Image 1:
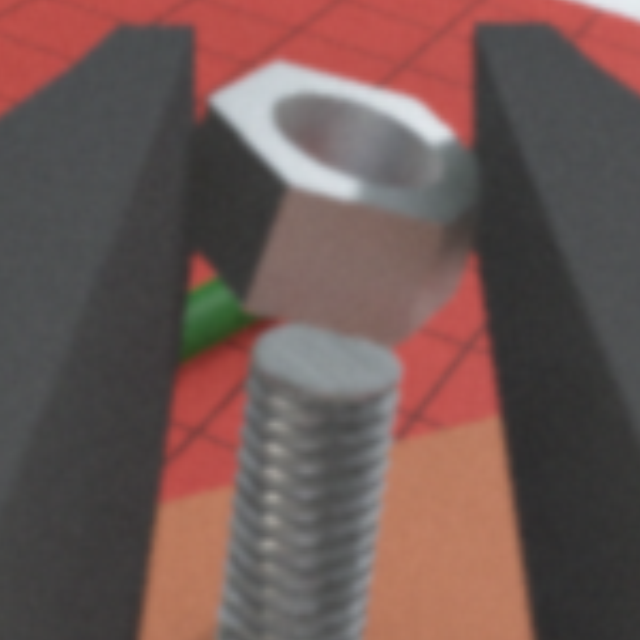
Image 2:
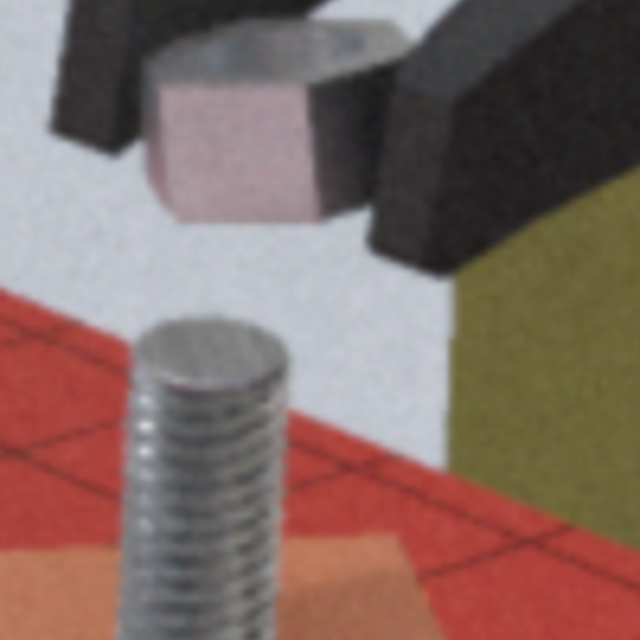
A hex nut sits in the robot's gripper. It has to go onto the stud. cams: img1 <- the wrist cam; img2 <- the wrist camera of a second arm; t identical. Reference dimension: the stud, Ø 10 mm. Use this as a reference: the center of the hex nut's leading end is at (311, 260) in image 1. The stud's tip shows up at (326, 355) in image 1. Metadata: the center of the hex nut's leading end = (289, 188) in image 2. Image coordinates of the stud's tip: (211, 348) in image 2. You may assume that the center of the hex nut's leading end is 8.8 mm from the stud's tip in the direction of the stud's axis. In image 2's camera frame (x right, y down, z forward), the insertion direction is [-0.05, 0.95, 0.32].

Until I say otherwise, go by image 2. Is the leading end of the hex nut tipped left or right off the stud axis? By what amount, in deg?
8.8 deg right
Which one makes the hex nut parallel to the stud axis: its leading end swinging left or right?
left
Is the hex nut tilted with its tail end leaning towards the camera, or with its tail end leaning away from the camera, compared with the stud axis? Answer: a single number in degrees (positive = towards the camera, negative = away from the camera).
-8.9
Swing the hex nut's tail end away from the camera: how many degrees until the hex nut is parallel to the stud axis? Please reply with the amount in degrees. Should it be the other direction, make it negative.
-8.9
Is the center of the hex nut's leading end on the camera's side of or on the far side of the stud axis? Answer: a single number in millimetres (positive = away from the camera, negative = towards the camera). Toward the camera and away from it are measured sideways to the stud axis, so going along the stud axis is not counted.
4.5
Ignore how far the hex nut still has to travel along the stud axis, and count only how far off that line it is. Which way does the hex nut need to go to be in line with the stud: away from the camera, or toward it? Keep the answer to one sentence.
It needs to go toward the camera.
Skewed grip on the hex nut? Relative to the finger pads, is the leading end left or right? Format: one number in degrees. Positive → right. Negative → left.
18.9
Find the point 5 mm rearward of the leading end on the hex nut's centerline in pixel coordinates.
(281, 108)
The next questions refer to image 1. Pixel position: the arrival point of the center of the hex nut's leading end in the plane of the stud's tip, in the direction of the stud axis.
(293, 394)
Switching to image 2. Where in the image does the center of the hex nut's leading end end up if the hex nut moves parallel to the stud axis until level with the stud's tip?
(281, 321)
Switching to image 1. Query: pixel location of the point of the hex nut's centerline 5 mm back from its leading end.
(338, 189)
